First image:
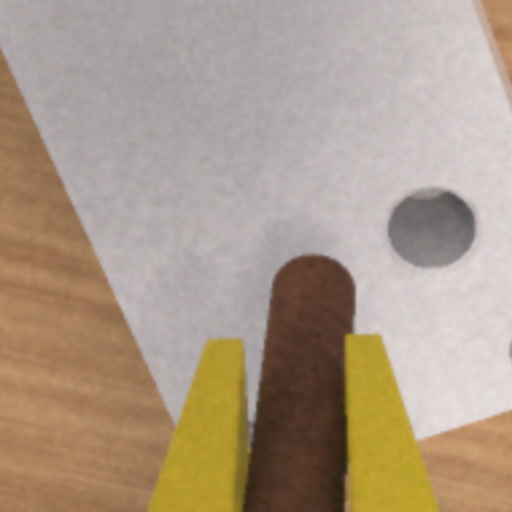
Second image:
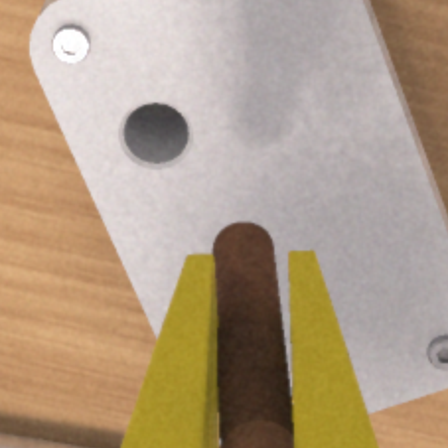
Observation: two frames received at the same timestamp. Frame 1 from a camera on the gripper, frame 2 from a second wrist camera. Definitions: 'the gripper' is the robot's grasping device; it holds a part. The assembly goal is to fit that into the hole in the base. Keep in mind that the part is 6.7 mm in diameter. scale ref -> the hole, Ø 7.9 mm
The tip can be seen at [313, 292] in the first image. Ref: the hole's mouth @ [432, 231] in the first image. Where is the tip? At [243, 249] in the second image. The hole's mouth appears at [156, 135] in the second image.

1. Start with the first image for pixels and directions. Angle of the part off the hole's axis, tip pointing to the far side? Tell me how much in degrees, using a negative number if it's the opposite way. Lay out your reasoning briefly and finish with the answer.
Tip at [313, 292]
30 mm back along its center line: [295, 496]
If it were straight, that would be at [315, 498]
The difference has a component of 3.6 px to the near side
At about 12.84 px/mm, that's 3.6 / 12.84 = 0.3 mm
Its rear end leans asin(0.3 / 30) = 1° that way, so its tip points to the far side
Answer: 1

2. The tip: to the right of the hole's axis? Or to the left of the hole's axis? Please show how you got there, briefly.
Tip at [313, 292], hole at [432, 231]
Gap along the axis ≈ 21.1 mm
Pushed straight in, it lands at [312, 182]
Its miss has a component of 115.8 px left
Scale that way ≈ 11.24 px/mm
Offset = 115.8 / 11.24 = 10.3 mm
Answer: left

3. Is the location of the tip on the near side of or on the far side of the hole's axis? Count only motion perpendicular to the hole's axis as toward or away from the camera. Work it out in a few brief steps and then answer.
The first image: tip at [313, 292], hole at [432, 231]
The second image: tip at [243, 249], hole at [156, 135]
Let g be the gap along the axis, d the offset away from the first image's camera, and s the offset to the right in the first image
s ≈ -10.3 mm
In the first image it looks 3.6 mm out along the axis: 0.43 g + 0.9 d + 0.06 s = 3.6
In the second image it looks 10.8 mm out along the axis: 0.38 g - 0.89 d + 0.23 s = 10.8
Solving: g = 21.5 mm, d = -5.6 mm
Answer: near side

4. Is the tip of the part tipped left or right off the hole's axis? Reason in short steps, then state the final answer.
Tip at [313, 292]
30 mm back along its center line: [295, 496]
If it were straight, that would be at [315, 498]
The difference has a component of 20.2 px left
At about 15.04 px/mm, that's 20.2 / 15.04 = 1.3 mm
Its rear end leans asin(1.3 / 30) = 2° that way, so its tip points right
Answer: right

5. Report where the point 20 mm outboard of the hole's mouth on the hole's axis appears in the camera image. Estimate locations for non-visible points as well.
[445, 338]

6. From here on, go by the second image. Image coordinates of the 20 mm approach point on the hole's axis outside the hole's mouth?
[144, 204]

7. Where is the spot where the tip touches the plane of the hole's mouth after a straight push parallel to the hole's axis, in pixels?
[245, 171]
